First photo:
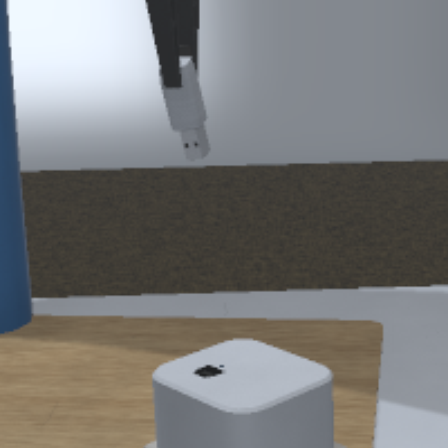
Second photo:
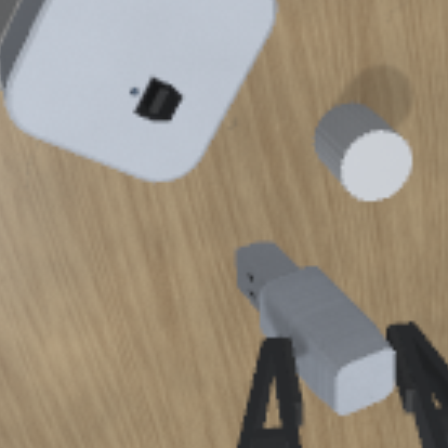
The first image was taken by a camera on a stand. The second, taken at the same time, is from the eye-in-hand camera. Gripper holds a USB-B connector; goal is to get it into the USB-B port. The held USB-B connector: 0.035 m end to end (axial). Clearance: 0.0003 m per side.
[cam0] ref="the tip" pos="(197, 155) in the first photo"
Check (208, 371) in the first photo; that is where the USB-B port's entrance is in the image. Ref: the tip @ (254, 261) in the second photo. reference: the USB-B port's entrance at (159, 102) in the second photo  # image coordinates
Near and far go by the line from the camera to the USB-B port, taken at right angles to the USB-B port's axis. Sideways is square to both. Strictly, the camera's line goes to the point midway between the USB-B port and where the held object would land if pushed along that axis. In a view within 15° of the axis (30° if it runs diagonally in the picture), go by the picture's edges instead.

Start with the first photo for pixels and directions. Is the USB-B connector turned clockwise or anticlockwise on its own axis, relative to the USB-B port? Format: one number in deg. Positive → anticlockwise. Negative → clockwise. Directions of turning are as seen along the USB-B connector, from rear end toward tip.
35

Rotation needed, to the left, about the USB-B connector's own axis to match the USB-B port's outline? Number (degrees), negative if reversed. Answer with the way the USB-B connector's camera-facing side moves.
35

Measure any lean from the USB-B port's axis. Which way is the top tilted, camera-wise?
Toward the camera.

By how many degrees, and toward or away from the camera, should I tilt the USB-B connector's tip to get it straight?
9 degrees, toward the camera.
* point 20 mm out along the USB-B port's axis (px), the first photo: (205, 322)
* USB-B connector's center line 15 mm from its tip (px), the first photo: (187, 116)
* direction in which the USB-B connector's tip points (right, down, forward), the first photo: [0.18, 0.87, 0.45]
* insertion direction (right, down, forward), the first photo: [0.02, 0.96, 0.29]
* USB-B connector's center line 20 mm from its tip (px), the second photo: (314, 326)
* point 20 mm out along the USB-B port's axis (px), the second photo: (177, 130)
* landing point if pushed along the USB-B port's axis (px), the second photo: (158, 103)
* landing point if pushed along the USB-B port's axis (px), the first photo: (207, 371)

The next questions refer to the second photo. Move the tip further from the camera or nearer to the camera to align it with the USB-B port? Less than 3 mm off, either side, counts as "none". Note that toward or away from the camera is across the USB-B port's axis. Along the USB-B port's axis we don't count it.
none
